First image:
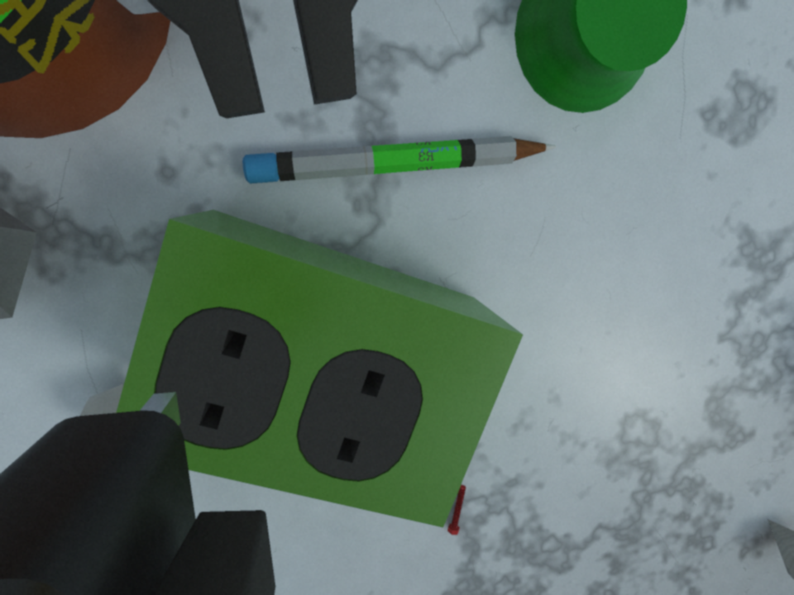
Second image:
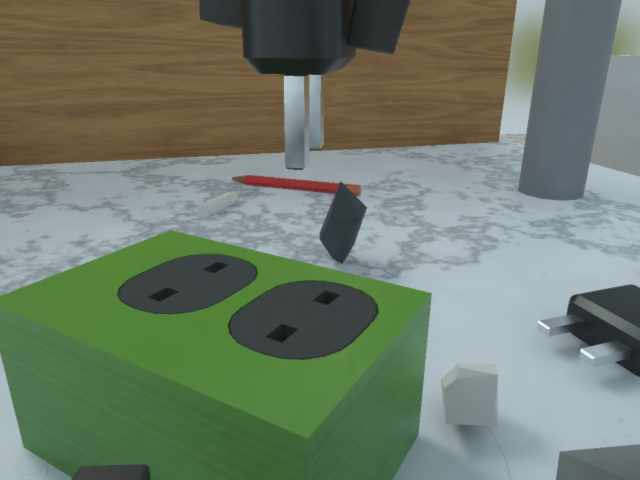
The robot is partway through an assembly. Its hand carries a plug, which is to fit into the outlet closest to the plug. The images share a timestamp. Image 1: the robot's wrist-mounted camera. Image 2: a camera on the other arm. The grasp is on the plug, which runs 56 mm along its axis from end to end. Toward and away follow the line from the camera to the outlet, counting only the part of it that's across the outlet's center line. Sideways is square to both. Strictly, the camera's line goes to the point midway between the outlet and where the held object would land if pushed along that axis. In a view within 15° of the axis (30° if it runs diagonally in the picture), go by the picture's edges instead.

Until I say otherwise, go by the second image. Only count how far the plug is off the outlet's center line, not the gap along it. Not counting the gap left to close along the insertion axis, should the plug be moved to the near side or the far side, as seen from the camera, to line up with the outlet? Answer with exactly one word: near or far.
far
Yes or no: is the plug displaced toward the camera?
Yes
